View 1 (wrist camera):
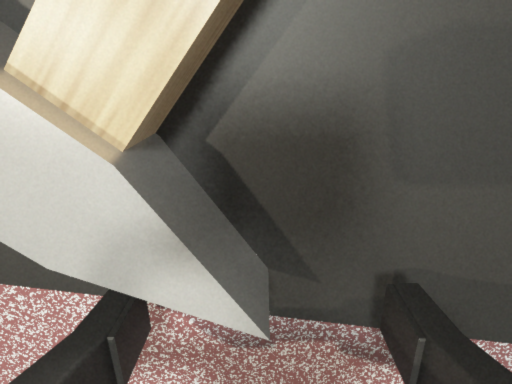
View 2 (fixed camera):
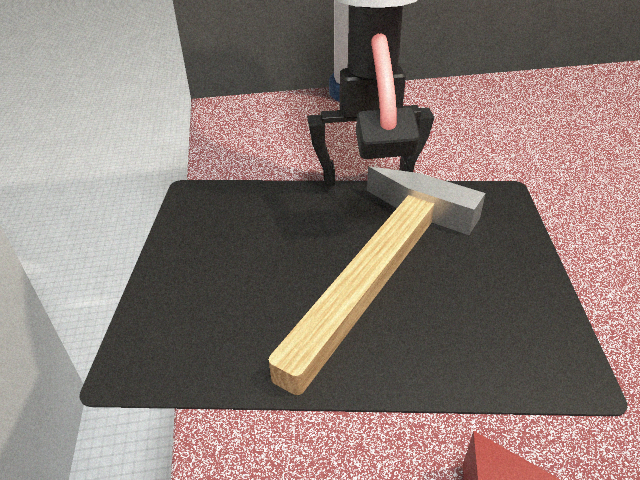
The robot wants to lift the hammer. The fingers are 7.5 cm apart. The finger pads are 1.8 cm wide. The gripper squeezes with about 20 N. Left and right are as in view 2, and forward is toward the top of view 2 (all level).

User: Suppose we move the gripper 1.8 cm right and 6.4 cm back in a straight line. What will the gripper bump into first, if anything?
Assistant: The hammer
